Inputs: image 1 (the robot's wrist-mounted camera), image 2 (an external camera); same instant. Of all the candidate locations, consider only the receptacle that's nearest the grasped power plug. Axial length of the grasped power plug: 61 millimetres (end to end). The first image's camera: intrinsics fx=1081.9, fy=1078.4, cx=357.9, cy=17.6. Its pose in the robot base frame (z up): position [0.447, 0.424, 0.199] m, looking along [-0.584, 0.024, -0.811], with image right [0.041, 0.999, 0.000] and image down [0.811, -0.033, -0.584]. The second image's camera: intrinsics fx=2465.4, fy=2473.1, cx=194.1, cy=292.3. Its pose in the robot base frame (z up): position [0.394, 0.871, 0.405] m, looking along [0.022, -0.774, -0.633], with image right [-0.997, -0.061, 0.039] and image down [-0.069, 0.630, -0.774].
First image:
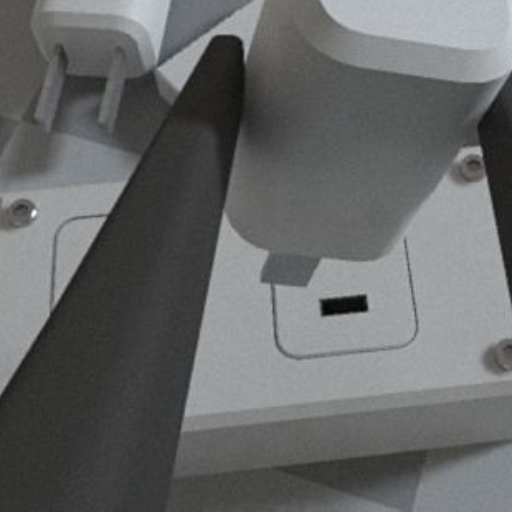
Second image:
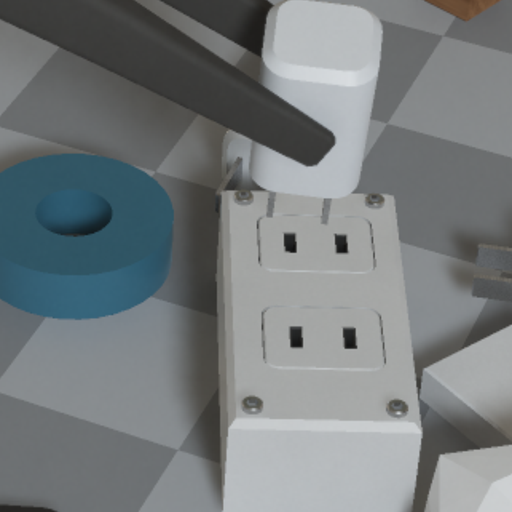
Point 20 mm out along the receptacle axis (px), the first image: (338, 216)
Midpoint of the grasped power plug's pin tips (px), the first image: (284, 238)

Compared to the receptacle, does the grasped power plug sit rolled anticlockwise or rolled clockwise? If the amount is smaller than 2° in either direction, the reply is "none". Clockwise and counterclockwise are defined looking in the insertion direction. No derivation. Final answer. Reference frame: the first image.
Clockwise

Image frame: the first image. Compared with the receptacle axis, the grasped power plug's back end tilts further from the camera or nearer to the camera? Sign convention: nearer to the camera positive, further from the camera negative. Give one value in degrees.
-1.1
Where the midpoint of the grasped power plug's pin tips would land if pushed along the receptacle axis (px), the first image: (295, 318)

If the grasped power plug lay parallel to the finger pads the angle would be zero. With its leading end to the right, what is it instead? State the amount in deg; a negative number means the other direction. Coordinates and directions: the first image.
-14.7
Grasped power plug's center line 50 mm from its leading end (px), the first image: (382, 22)
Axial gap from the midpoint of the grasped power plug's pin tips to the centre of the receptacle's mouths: 31 mm
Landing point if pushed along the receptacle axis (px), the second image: (289, 314)
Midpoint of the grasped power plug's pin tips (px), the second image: (297, 211)
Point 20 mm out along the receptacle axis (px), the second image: (329, 271)
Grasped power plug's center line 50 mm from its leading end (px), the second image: (318, 68)
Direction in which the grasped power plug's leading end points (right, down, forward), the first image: [-0.25, 0.60, 0.76]

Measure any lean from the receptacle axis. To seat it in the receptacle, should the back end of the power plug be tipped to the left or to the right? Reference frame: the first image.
left

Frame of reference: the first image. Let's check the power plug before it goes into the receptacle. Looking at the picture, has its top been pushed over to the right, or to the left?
Right

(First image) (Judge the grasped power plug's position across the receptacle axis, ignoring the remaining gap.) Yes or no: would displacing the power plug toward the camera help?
No

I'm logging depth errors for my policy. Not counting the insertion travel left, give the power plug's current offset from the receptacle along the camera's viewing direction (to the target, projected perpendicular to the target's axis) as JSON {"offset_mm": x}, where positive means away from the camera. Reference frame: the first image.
{"offset_mm": -8}
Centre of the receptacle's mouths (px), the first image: (339, 268)
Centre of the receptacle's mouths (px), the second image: (322, 337)
